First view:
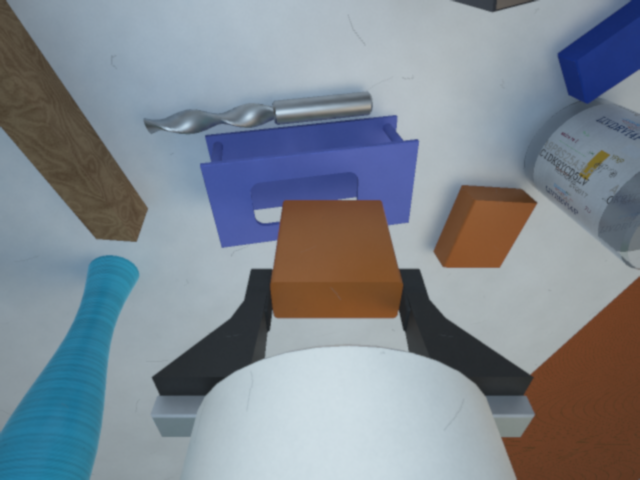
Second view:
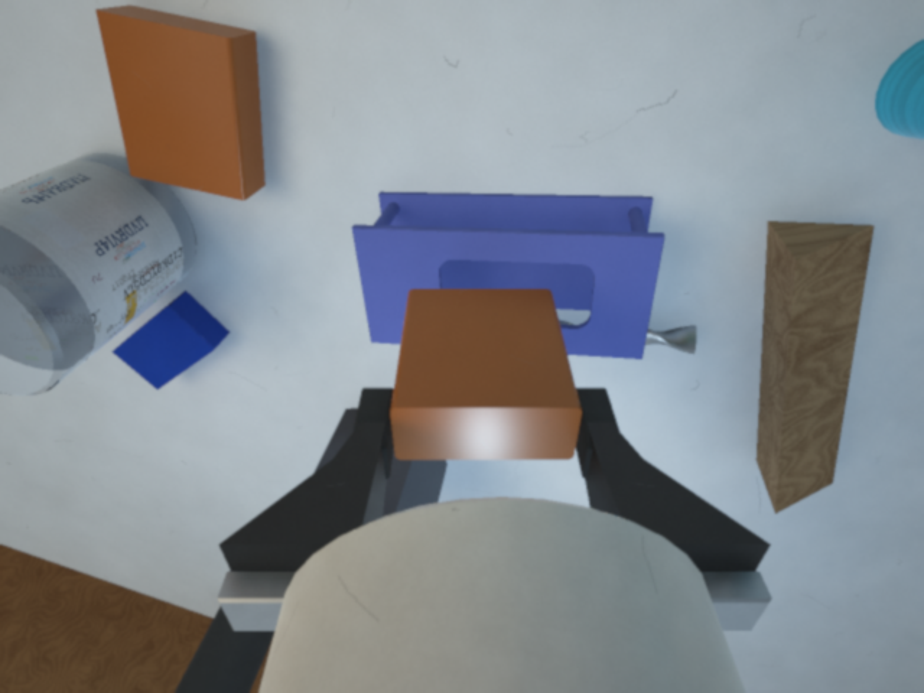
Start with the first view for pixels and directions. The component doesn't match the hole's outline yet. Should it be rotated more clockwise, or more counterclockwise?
It should be rotated more counterclockwise.

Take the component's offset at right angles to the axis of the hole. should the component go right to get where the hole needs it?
no

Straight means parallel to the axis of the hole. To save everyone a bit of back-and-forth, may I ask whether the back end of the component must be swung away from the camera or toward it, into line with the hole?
Away

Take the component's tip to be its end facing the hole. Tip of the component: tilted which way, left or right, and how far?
9° to the right

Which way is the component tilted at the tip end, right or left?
Right

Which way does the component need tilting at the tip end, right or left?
Left

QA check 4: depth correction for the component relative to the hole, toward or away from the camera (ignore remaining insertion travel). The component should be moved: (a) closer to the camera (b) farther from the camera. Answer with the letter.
a

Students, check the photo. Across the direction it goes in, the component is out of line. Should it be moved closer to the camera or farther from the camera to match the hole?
Closer

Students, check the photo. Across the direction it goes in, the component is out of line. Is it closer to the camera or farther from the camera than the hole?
Farther
